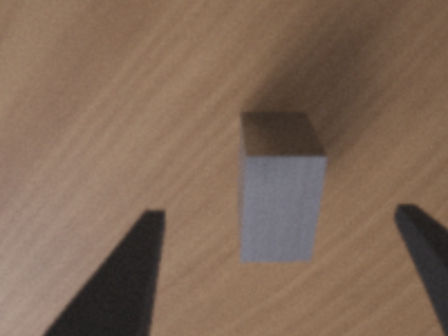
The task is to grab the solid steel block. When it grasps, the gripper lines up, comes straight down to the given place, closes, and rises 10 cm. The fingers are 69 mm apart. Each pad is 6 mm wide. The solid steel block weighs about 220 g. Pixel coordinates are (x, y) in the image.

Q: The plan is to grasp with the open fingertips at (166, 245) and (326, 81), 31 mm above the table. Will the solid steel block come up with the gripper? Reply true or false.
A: false
